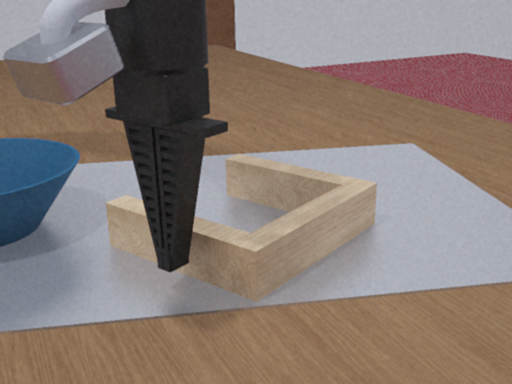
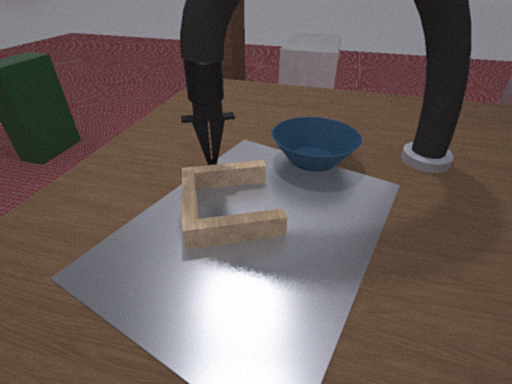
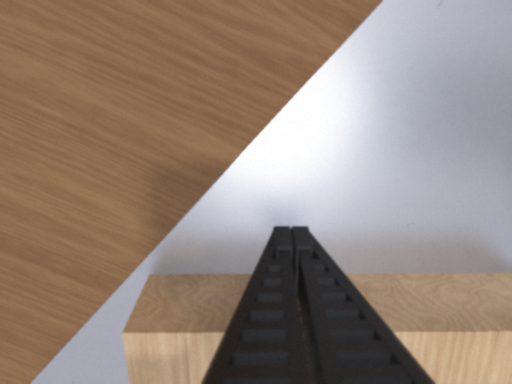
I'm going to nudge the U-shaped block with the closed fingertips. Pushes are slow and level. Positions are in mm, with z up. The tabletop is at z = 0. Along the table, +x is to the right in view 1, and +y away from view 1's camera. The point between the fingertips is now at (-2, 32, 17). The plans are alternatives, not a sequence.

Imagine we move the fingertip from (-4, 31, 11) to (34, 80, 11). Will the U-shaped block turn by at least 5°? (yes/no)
no

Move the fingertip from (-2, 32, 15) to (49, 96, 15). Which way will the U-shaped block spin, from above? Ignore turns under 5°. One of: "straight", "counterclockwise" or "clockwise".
straight

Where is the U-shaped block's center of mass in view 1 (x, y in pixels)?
(264, 218)

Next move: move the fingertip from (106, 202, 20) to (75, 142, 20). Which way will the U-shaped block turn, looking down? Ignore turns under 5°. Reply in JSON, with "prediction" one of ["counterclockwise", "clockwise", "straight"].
{"prediction": "straight"}

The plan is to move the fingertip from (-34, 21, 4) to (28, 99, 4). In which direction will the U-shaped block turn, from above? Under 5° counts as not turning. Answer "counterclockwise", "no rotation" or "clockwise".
clockwise

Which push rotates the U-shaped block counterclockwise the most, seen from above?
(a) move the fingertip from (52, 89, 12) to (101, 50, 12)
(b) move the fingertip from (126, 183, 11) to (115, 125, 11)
(a)

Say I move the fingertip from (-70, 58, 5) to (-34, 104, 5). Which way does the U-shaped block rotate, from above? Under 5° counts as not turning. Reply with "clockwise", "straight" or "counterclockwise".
clockwise

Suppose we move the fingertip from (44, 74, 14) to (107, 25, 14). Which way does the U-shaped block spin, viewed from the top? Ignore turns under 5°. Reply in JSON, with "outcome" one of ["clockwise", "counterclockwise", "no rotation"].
{"outcome": "counterclockwise"}

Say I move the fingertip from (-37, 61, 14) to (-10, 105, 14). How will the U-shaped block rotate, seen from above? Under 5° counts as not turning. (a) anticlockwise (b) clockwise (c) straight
b
